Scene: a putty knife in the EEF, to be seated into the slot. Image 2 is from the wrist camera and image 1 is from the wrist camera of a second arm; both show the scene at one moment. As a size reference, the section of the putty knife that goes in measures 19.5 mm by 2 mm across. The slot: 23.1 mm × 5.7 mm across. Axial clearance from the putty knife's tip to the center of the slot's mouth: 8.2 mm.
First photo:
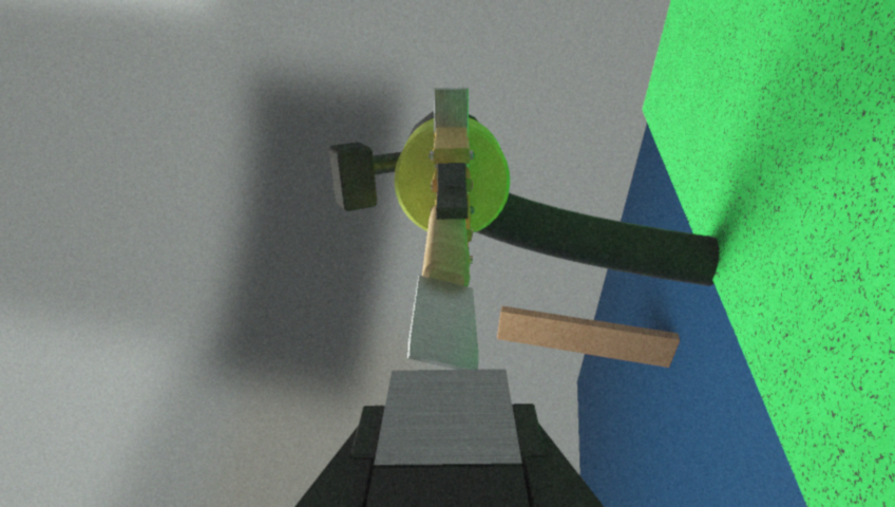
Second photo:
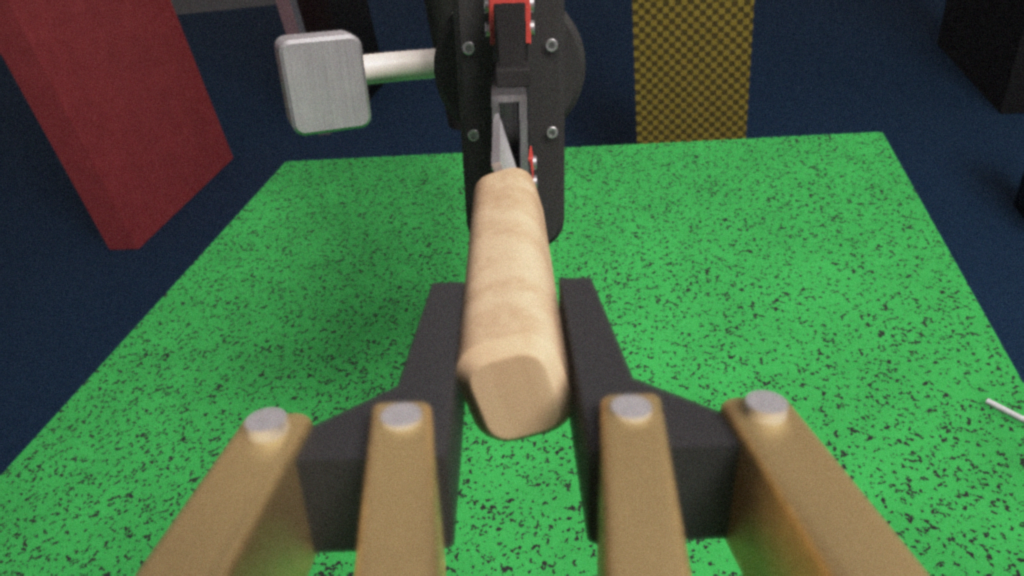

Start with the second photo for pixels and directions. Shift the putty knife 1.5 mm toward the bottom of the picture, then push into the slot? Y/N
No. Roll the putty knife 15.8 degrees clockwise, as seen from its tail end. Then make that move, and push it straight in.
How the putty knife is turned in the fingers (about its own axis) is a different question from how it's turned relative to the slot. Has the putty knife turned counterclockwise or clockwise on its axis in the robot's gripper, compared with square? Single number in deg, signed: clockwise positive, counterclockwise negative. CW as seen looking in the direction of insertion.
-15.8
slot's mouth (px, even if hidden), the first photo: (449, 387)
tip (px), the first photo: (443, 364)
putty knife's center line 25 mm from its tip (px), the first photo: (444, 318)
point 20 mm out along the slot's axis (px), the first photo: (449, 344)
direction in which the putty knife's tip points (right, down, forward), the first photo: [0.00, 0.36, -0.93]
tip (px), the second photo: (506, 144)
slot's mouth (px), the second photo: (510, 142)
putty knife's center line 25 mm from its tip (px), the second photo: (507, 169)
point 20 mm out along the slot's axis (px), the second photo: (511, 161)
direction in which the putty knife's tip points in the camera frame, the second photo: [-0.02, -0.45, 0.89]
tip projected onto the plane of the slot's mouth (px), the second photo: (506, 137)
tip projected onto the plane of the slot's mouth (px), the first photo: (442, 383)
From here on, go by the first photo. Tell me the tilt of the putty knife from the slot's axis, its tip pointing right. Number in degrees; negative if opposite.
0.0
